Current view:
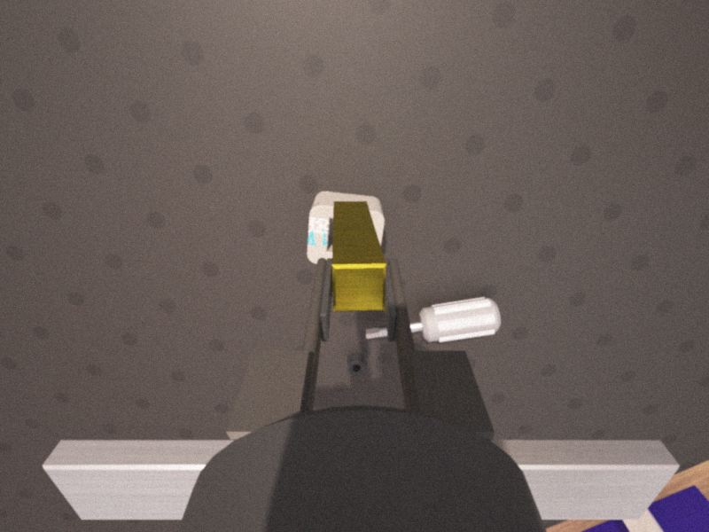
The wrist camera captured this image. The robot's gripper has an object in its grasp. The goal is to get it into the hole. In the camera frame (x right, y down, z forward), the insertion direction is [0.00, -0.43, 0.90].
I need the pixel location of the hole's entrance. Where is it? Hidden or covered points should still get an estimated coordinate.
(346, 237)
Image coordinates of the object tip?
(350, 216)
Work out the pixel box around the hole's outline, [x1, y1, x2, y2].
[326, 218, 366, 255]
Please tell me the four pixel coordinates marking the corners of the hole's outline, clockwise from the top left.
(329, 218), (366, 222), (361, 255), (326, 252)
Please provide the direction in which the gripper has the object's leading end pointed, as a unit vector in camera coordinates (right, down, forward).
[-0.05, -0.40, 0.91]
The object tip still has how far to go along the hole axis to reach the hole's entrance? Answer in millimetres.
2.3 mm
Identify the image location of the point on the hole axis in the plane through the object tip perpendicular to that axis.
(345, 239)
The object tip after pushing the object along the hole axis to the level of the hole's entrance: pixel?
(350, 215)
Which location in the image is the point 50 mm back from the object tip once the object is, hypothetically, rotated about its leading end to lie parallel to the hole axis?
(348, 251)
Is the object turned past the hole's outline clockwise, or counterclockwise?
counterclockwise
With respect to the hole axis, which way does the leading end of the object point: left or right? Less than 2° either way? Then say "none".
left
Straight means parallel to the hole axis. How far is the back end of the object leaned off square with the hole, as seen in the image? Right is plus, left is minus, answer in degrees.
2.5°
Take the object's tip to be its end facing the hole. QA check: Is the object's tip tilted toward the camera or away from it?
The tip is tilted 1.7° away from the camera.
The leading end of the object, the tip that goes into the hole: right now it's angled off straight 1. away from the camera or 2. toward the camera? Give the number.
1
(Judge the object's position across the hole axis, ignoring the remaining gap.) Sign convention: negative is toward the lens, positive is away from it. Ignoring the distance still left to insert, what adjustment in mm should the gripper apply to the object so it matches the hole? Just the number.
13.6
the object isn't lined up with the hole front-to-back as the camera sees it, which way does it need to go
back, away from the camera
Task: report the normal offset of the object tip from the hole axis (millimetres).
13.7 mm
